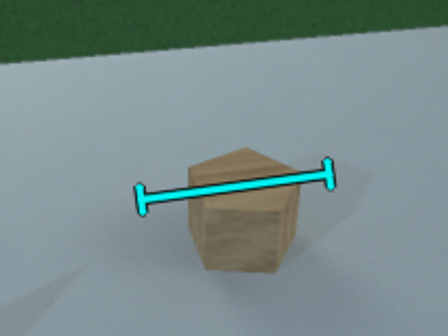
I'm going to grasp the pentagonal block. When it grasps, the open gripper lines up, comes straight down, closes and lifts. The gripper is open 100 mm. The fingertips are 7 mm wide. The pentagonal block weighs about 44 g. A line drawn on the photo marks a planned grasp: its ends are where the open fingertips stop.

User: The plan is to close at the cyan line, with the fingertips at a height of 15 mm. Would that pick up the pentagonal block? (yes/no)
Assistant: no
